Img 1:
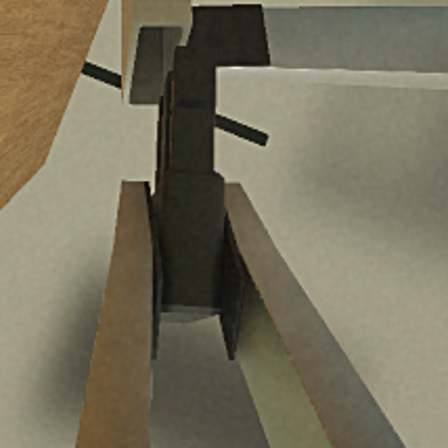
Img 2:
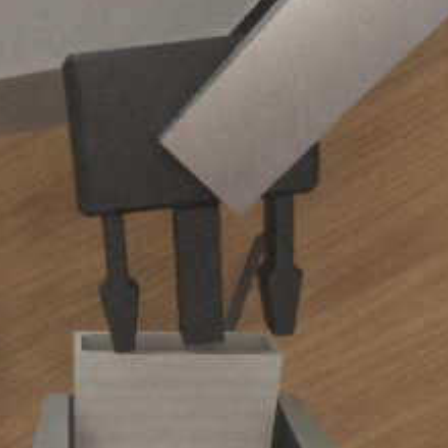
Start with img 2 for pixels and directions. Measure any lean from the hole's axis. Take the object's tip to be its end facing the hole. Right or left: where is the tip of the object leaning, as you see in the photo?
right

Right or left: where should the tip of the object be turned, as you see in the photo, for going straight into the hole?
left

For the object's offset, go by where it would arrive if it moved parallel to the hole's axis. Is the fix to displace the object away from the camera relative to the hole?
Yes

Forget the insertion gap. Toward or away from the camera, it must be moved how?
Away from the camera

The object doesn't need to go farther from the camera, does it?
Yes, it does.

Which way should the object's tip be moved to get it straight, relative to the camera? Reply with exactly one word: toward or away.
away

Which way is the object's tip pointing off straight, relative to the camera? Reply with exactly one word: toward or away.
toward

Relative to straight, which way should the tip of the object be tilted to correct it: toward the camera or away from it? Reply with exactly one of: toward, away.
away

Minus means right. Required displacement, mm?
4.3 mm

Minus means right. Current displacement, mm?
-4.3 mm

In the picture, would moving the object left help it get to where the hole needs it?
Yes
